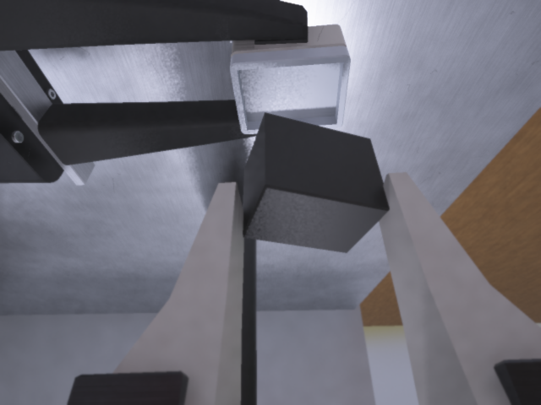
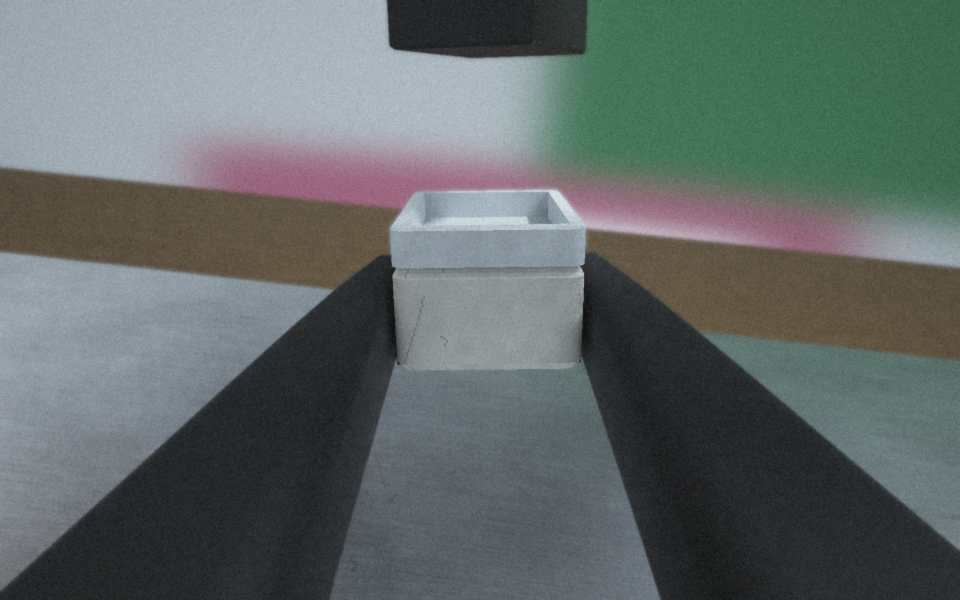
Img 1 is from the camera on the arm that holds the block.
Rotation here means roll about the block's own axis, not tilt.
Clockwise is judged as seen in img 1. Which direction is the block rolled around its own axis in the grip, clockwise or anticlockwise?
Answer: Clockwise

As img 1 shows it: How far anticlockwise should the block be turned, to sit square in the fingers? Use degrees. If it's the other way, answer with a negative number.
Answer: 21

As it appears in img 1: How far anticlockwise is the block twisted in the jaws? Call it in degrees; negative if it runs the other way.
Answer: -21
